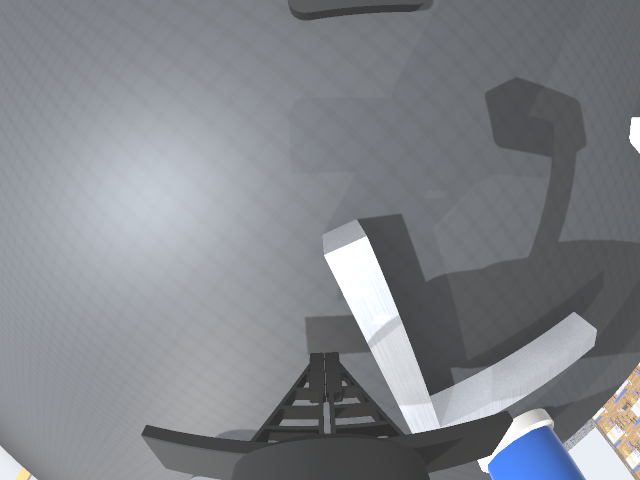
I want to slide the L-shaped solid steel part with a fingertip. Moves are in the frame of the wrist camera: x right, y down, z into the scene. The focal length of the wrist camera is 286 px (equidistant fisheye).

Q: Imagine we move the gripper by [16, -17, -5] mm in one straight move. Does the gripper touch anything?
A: Yes
